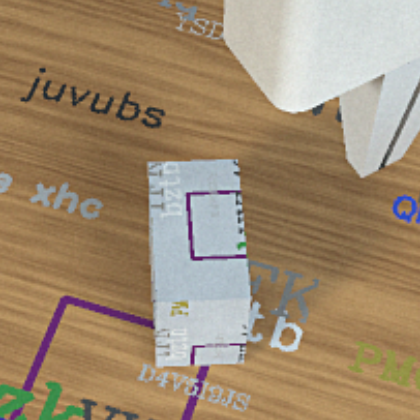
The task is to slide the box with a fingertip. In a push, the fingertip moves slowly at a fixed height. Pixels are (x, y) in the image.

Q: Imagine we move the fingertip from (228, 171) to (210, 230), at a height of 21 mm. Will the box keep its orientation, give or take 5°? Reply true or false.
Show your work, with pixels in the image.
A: In the image, it goes mostly down.
The center of mass is at (196, 263). Projected to the push's height, it's at (196, 272).
The push's line passes through the center of mass.
Pushing down, through the center of mass, slides it with almost no turn.
Answer: true
